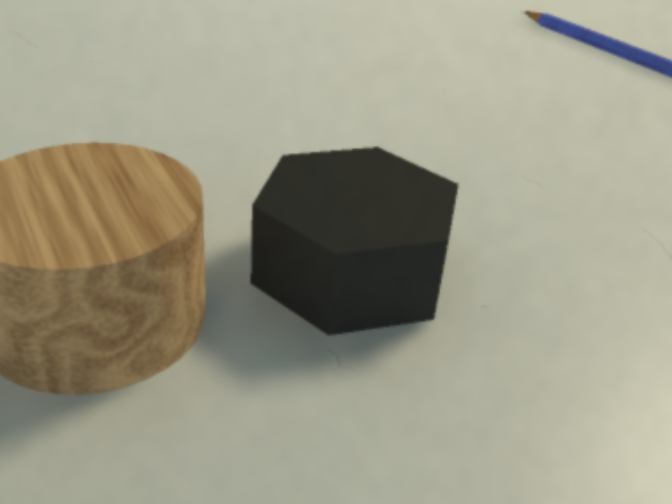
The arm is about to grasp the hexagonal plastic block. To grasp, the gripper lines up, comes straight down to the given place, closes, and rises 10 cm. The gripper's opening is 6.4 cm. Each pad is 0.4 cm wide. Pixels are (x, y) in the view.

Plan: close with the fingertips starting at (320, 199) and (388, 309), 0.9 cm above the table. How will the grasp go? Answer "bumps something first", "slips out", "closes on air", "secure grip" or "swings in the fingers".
secure grip
